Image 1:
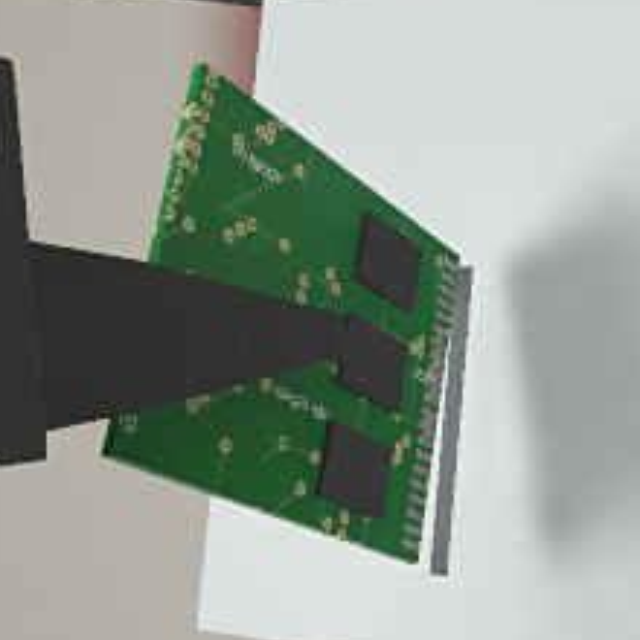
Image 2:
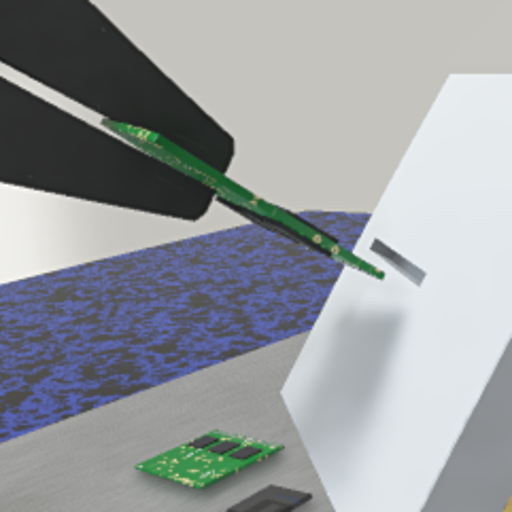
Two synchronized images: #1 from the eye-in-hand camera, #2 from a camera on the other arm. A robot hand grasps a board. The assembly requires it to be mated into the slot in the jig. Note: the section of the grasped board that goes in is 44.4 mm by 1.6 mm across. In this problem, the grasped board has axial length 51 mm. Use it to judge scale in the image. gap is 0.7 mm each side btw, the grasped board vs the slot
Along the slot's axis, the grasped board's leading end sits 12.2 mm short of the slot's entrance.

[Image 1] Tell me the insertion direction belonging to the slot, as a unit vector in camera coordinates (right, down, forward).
[0.41, 0.13, 0.90]
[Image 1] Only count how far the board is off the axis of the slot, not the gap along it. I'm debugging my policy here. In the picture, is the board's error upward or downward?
Upward
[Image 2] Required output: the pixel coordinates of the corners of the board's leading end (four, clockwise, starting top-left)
(295, 235), (386, 273), (382, 280), (292, 241)
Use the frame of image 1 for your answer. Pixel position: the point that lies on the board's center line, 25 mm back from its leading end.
(318, 337)
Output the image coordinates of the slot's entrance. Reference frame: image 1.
(451, 418)
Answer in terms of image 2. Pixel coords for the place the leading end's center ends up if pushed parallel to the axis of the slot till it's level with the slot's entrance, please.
(385, 282)
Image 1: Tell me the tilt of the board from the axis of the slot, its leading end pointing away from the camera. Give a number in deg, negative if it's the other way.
-4.6
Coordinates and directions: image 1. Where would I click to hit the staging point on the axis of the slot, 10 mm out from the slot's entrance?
(413, 413)
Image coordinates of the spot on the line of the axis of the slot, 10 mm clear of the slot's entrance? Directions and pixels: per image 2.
(353, 238)
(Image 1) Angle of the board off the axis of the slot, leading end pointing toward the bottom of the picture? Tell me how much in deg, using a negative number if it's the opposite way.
13.1
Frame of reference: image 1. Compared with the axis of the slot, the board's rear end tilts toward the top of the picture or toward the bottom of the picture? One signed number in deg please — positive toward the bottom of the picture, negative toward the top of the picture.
-13.1
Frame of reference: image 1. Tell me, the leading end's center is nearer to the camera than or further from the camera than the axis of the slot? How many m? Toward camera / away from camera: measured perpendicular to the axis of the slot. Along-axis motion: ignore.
Nearer, 0.0049 m
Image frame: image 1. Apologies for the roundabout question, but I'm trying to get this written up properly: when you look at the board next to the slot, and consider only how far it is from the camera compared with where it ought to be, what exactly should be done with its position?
Move it farther from the camera
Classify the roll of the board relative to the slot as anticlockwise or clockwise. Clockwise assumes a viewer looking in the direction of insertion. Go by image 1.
Anticlockwise
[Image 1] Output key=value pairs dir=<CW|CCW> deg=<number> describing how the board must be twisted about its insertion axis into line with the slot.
dir=CW deg=6.1
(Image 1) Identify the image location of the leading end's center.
(436, 403)
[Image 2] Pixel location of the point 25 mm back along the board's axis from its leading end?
(236, 196)
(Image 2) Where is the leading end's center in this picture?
(334, 256)
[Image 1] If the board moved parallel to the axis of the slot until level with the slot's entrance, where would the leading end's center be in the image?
(481, 410)
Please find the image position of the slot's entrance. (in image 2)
(395, 259)
